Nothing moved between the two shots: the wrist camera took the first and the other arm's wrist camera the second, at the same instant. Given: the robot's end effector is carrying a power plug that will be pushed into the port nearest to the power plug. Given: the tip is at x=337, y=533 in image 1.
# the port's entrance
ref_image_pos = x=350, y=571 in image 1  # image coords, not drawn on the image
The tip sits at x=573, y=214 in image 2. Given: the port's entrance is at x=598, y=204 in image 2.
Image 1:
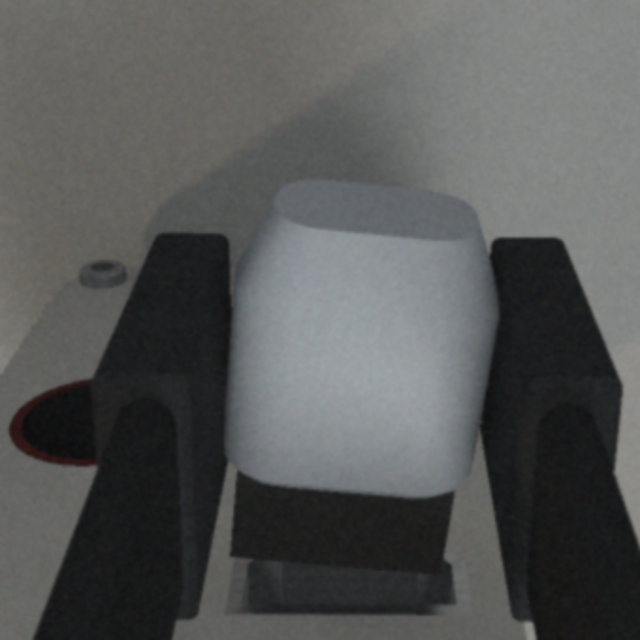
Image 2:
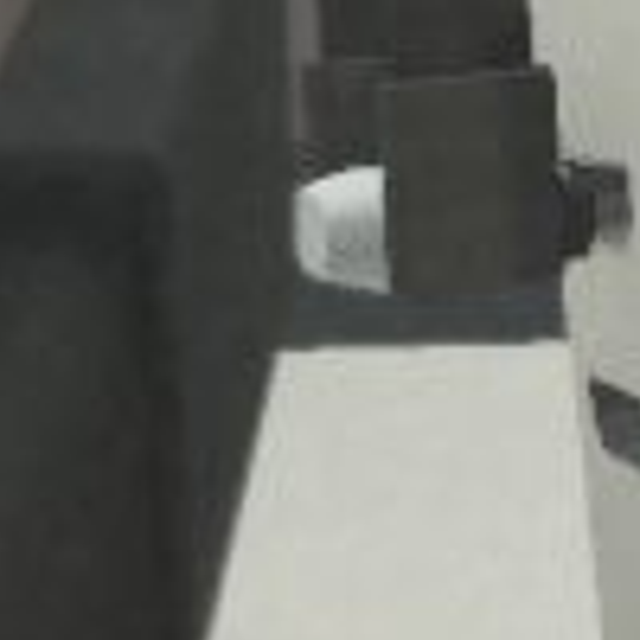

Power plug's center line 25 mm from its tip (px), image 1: x=371, y=260
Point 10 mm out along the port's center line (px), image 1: x=351, y=463
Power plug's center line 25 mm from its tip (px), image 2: x=349, y=230
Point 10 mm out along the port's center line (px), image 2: x=514, y=221
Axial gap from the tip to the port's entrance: 3.4 mm
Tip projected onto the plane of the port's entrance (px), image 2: x=602, y=208
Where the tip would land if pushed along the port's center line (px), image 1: x=336, y=569
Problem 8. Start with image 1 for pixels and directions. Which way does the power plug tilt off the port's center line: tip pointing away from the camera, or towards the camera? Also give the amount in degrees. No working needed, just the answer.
Away, 6°
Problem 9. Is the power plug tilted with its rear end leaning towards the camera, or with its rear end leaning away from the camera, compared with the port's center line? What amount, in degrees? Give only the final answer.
Towards, 6°
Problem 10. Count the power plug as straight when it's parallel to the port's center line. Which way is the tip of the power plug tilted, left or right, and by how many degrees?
Left, 5 degrees
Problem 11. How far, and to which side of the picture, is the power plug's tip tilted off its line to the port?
5° to the left
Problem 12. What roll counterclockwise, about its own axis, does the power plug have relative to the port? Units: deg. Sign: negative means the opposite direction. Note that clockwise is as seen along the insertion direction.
0
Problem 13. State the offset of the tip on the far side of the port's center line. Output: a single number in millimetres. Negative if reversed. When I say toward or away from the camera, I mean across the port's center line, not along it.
+0.3
